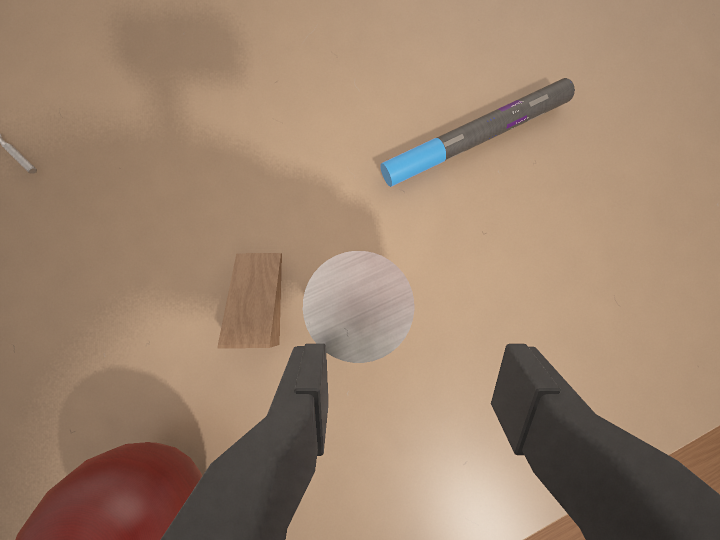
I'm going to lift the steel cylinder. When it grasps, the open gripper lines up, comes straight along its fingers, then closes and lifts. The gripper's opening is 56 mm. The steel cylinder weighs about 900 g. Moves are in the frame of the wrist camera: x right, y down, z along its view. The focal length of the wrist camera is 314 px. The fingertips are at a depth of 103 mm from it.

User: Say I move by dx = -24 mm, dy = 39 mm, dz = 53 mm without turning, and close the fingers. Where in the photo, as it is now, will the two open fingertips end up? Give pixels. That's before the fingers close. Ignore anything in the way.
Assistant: [290, 417] and [402, 417]

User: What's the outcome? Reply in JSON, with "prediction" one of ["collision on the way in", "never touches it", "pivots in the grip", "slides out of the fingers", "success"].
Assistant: {"prediction": "never touches it"}

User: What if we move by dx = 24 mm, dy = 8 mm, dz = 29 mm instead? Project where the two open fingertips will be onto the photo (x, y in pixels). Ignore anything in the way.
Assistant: [392, 369] and [524, 370]

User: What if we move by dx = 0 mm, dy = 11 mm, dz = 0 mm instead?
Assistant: [327, 409] and [497, 409]

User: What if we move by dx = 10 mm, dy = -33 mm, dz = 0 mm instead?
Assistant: [359, 274] and [528, 275]

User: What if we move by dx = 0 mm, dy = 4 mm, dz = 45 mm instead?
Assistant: [337, 351] and [455, 351]
